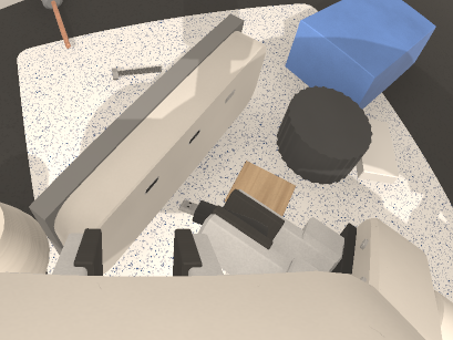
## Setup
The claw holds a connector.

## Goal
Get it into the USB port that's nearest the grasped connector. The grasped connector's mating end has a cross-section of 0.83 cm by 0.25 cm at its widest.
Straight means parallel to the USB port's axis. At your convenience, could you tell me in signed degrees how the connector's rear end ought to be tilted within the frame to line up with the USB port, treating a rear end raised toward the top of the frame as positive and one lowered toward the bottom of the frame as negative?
-13°

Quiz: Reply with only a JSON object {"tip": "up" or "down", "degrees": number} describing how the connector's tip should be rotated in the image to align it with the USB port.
{"tip": "up", "degrees": 13}

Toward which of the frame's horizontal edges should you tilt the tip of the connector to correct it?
Toward the top edge

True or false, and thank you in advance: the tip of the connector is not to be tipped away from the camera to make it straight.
False

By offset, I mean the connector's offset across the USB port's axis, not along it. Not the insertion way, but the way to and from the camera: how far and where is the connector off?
9.4 mm too far from the camera

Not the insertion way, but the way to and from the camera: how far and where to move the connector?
9.4 mm closer to the camera
